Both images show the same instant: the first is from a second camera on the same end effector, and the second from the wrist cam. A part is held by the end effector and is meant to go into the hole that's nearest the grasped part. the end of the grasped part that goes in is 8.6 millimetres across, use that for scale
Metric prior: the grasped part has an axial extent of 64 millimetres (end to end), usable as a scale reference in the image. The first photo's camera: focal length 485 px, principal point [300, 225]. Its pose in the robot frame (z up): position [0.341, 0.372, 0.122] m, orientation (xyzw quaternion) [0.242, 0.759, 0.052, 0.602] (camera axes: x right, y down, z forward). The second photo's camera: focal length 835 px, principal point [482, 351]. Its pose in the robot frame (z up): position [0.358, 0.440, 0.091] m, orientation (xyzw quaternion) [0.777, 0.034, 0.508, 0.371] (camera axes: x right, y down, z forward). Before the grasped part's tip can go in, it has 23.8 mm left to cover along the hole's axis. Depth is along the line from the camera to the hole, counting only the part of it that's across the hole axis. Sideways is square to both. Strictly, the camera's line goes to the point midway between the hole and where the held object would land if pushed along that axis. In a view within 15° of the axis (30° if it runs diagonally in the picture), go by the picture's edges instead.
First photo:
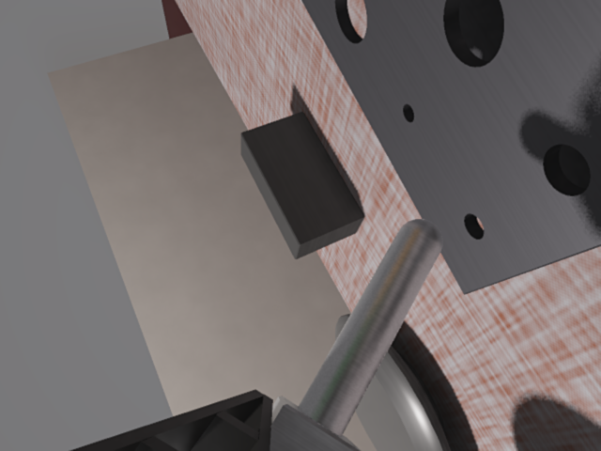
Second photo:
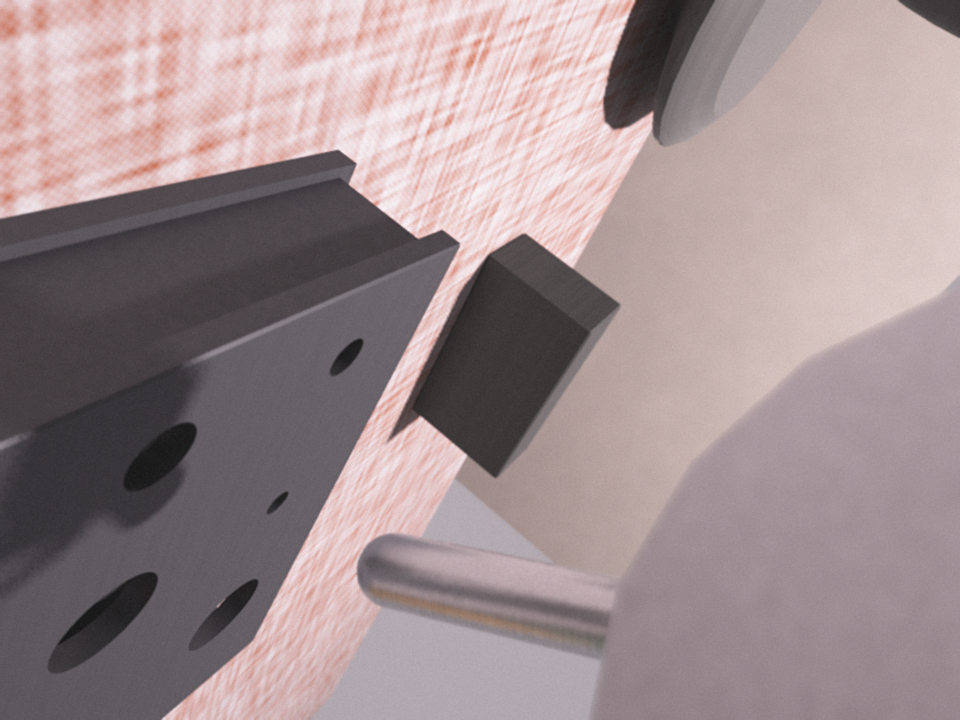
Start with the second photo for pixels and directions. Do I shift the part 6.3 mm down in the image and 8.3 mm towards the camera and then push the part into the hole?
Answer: Not yet. Swing the part's rear end 23.8 deg down in the image and 24.3 deg away from the camera, pivoting on its leading end. Then make that move, and slide it straight in.
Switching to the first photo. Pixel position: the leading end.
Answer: [429, 223]
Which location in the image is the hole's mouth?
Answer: [565, 170]
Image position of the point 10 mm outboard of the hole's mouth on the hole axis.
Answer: [523, 189]
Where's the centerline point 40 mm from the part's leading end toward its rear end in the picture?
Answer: [322, 416]
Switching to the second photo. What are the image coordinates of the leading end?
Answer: [362, 563]
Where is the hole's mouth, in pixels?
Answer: [161, 457]
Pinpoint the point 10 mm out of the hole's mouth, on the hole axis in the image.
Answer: [223, 515]
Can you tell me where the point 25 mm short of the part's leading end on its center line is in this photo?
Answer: [564, 608]
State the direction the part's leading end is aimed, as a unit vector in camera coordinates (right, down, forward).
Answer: [-0.91, -0.09, 0.40]
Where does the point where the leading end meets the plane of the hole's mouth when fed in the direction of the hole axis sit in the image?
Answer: [221, 435]
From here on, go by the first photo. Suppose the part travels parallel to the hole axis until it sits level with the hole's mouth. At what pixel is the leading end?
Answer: [525, 180]
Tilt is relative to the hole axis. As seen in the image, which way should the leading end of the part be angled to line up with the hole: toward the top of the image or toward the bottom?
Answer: bottom
